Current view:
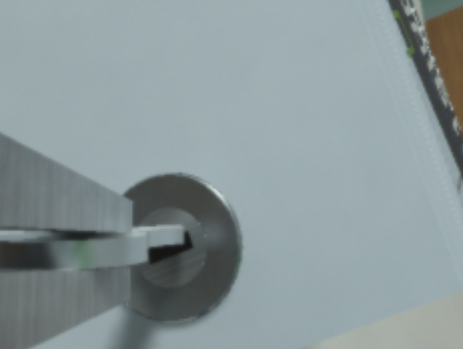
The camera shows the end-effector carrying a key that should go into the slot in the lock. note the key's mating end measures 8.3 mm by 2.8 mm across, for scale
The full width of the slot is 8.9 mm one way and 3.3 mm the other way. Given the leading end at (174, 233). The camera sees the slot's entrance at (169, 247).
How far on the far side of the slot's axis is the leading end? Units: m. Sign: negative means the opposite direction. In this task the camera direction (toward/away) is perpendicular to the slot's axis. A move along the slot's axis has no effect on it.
-0.0012
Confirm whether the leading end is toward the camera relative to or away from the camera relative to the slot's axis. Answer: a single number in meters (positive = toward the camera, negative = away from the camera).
0.0012
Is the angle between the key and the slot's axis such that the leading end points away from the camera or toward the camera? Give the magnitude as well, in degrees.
away, 1.4 degrees
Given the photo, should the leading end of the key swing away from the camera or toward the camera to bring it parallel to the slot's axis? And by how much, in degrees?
toward, 1.4 degrees
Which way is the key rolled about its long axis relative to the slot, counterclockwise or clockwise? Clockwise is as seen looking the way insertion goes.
clockwise
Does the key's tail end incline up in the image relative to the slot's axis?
no
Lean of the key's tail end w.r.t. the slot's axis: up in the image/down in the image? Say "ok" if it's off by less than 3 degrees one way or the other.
ok
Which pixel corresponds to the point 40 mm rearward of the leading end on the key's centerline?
(48, 251)
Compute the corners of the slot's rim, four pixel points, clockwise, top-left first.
(145, 247), (188, 230), (194, 247), (150, 264)
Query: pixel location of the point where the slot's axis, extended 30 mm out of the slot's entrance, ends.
(75, 255)
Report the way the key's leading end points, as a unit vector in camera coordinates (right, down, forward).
[0.17, -0.02, 0.99]
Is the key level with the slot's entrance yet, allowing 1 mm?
yes
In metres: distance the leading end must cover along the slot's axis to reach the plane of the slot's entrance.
0.0002 m
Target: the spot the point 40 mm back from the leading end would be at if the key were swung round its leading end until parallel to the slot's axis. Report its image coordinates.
(41, 240)
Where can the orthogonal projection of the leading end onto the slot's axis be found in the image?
(168, 247)
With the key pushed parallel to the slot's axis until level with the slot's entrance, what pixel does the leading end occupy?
(174, 233)
